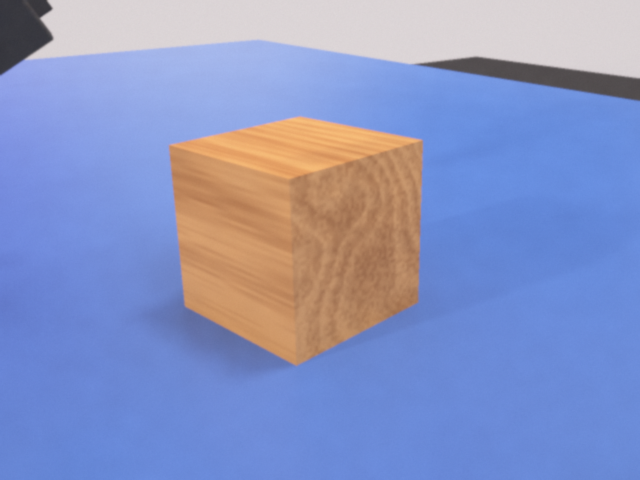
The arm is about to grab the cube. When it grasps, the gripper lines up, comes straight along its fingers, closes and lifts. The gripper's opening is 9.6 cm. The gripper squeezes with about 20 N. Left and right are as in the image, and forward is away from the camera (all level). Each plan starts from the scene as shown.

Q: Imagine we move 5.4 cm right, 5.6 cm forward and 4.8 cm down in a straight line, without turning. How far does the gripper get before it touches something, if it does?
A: About 6.0 cm

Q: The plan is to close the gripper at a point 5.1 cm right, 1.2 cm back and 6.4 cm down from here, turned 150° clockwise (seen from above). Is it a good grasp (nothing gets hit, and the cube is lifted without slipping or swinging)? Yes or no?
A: Yes

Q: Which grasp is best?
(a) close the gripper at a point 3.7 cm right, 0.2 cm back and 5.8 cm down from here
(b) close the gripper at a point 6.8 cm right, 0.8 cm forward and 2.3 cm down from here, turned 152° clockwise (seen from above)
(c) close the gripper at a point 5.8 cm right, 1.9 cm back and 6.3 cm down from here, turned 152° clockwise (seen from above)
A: (c)

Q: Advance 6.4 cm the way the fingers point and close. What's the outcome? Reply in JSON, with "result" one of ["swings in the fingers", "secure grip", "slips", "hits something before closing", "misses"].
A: {"result": "slips"}

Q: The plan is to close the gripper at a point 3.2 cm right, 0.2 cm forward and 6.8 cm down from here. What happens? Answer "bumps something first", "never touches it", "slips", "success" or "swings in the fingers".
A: slips

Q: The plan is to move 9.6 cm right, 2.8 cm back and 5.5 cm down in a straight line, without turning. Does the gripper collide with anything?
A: Yes

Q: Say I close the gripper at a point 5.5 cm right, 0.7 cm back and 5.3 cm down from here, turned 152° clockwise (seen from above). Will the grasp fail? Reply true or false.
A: false

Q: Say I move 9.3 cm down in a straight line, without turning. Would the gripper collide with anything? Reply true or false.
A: true

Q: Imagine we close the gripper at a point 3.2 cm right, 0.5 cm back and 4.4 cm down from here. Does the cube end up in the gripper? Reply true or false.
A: false

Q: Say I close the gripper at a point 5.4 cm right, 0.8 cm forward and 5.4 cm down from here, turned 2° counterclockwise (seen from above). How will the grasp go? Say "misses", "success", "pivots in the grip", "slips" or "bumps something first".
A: success

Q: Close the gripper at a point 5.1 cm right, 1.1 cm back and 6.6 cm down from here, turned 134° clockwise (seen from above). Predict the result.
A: It's held firmly, and lifts cleanly.
